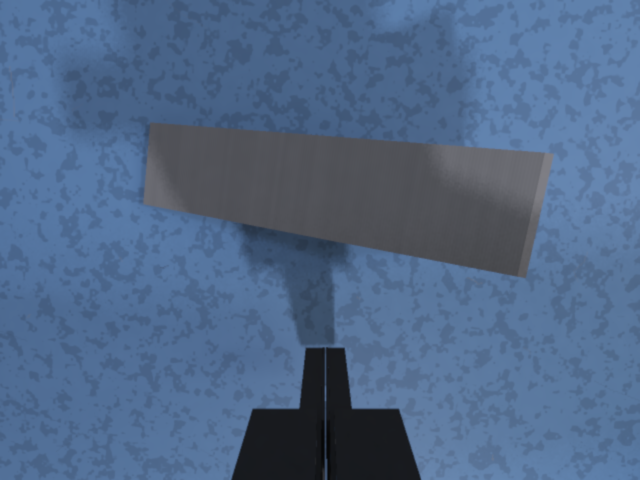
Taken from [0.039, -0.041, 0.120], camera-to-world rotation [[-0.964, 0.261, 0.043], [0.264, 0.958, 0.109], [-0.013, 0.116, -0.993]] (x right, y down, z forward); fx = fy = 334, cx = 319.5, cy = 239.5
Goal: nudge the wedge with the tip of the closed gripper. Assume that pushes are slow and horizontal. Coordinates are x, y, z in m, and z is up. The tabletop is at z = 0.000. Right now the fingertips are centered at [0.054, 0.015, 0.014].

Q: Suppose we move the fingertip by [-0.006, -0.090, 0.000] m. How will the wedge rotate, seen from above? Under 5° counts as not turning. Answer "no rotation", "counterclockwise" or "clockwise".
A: clockwise

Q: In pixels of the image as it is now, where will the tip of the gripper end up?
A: [266, 99]

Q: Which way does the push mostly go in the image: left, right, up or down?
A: up
